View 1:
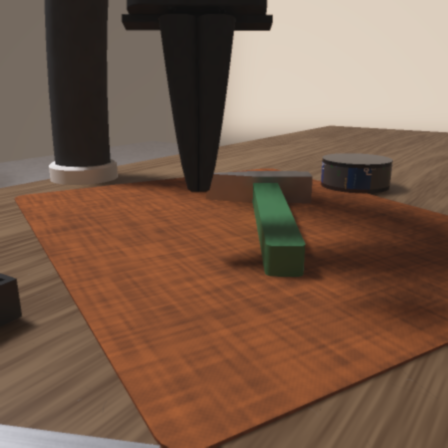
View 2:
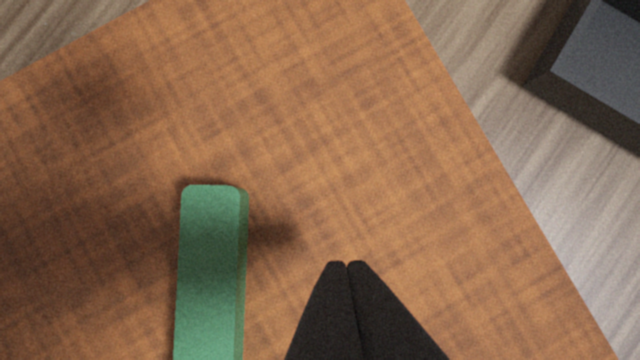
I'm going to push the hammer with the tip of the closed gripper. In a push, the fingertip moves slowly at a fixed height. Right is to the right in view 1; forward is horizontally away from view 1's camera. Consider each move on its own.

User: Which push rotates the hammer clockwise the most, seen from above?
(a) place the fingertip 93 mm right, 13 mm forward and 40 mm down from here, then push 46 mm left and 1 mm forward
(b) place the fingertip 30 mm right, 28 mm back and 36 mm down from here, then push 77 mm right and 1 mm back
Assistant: (a)

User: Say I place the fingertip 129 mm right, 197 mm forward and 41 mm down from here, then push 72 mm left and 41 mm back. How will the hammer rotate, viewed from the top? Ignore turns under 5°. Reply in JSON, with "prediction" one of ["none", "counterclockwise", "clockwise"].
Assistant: {"prediction": "none"}

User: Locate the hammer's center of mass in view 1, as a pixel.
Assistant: (268, 189)

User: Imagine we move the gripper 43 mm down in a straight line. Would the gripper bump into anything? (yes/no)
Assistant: no

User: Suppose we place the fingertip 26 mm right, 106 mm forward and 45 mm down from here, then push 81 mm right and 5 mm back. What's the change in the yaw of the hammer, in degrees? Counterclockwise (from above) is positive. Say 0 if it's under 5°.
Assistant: 48

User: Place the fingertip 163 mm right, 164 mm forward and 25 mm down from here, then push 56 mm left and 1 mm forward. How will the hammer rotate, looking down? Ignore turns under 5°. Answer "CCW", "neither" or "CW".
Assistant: neither
